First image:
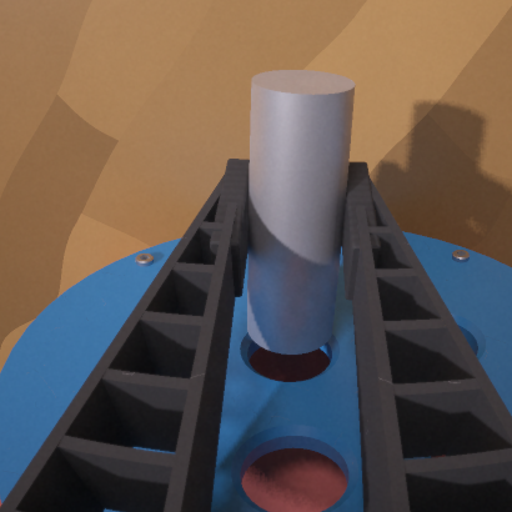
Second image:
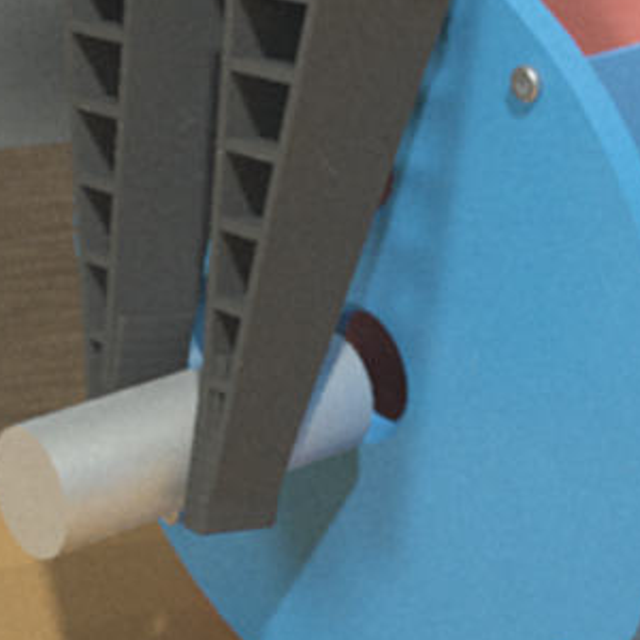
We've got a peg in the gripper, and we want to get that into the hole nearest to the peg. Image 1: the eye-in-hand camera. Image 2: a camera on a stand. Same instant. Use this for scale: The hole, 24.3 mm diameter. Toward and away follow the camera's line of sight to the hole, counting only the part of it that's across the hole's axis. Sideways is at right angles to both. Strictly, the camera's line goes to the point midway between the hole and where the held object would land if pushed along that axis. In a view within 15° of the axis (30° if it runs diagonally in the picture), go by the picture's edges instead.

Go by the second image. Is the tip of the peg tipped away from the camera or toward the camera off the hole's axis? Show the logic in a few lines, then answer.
Tip at (332, 388)
50 mm back along its center line: (124, 459)
If it were straight, that would be at (130, 461)
The difference has a component of 5.0 px away from the camera
At about 3.03 px/mm, that's 5.0 / 3.03 = 1.7 mm
Its tail end leans asin(1.7 / 50) = 2° that way, so its tip points toward the camera
Final answer: toward

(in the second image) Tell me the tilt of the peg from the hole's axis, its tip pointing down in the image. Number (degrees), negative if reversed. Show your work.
Tip at (332, 388)
50 mm back along its center line: (124, 459)
If it were straight, that would be at (130, 461)
The difference has a component of 3.8 px up in the image
At about 5.59 px/mm, that's 3.8 / 5.59 = 0.7 mm
Its tail end leans asin(0.7 / 50) = 1° that way, so its tip points down in the image
Final answer: 1

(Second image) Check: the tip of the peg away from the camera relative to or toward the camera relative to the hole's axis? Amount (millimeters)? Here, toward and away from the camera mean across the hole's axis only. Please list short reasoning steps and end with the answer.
The second image: tip at (332, 388), hole at (358, 372)
The first image: tip at (289, 326), hole at (289, 348)
Let g be the gap along the axis, d the offset away from the second image's camera, and s the offset downward in the second image
s ≈ 1.2 mm
In the second image it looks 5.9 mm out along the axis: 0.78 g + 0.63 d = 5.9
In the first image it looks 0.0 mm across the axis (right is positive): 0.9 d - 0.44 s = 0.0
Solving: g = 7.1 mm, d = 0.6 mm
Final answer: 0.6 mm away

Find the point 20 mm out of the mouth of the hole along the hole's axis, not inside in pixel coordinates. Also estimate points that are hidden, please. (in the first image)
(290, 293)

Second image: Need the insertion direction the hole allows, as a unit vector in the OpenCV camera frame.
[0.76, -0.13, 0.64]

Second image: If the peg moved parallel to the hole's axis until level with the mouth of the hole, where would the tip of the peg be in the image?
(359, 378)

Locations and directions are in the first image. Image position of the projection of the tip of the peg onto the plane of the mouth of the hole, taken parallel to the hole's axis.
(289, 345)
